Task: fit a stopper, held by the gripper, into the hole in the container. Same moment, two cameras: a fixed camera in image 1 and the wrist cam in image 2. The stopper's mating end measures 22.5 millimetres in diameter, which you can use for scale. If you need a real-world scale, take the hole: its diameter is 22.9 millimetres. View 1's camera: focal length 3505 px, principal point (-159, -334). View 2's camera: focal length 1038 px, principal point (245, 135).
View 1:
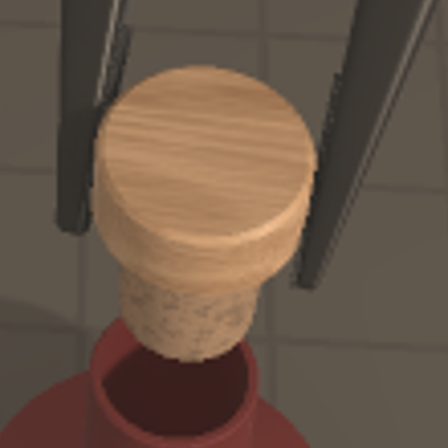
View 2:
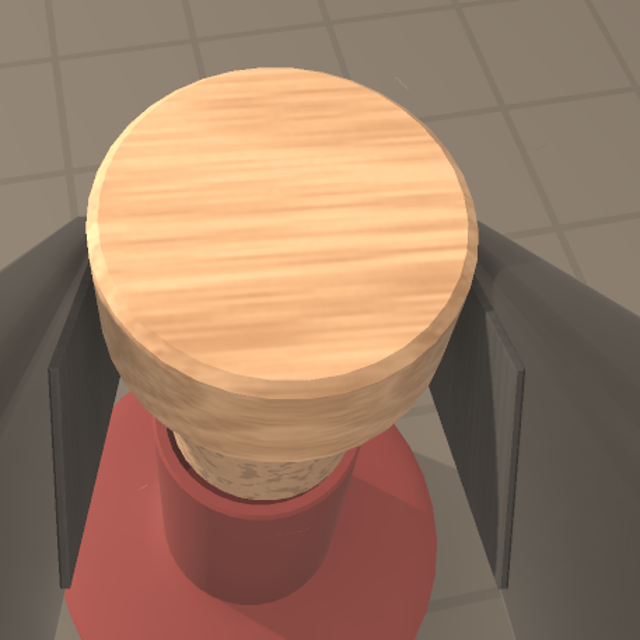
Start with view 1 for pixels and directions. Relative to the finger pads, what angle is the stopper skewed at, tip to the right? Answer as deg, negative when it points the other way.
2
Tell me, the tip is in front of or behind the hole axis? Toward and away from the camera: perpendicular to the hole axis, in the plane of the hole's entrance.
behind
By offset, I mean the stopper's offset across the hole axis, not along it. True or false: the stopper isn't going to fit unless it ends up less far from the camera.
True
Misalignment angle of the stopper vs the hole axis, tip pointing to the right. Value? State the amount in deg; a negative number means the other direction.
0
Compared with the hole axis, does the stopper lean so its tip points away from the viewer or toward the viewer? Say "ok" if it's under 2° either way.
ok
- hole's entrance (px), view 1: (174, 373)
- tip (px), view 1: (186, 302)
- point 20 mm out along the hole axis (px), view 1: (183, 301)
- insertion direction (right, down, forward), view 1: [0.00, 0.68, 0.73]
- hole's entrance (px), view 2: (258, 410)
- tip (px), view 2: (262, 407)
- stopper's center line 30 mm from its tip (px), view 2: (276, 270)
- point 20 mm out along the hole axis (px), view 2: (265, 337)
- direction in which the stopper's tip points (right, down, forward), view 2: [-0.03, 0.61, 0.79]
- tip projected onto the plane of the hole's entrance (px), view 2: (258, 449)
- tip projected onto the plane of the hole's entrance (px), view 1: (180, 346)
